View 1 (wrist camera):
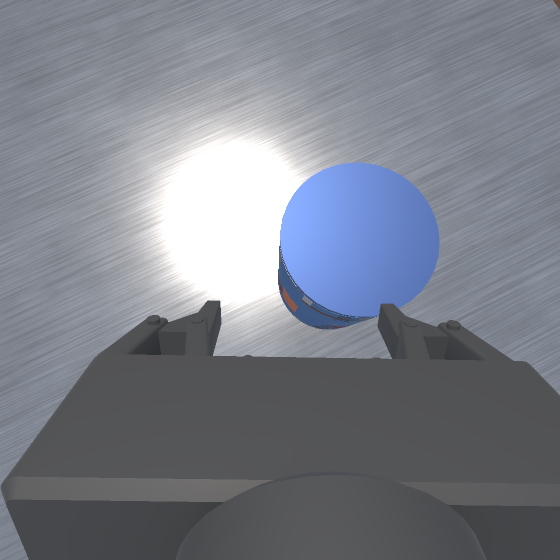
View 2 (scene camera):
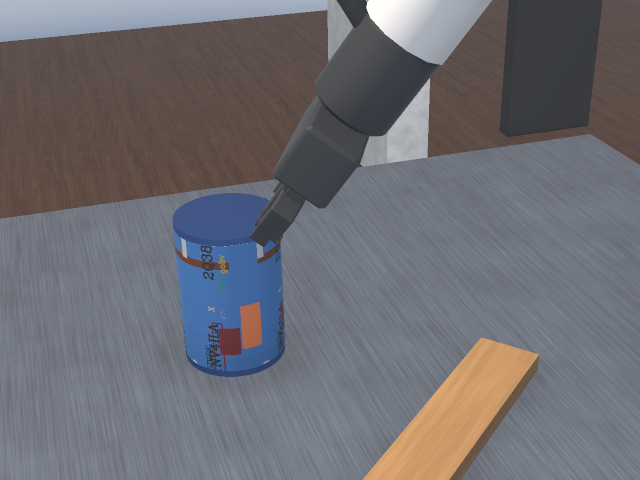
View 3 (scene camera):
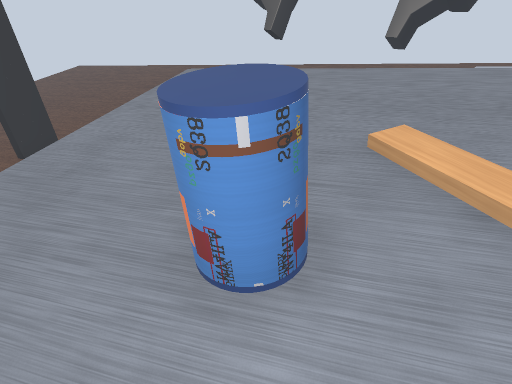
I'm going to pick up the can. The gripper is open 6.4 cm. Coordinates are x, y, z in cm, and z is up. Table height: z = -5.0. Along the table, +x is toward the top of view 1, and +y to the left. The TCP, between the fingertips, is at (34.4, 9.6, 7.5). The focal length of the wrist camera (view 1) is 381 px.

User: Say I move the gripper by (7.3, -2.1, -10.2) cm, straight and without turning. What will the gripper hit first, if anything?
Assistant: The can

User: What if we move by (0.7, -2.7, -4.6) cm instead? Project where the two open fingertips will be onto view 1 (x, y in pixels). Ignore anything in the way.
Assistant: (284, 308) and (405, 310)

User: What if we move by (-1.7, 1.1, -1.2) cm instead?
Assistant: (198, 354) and (348, 357)
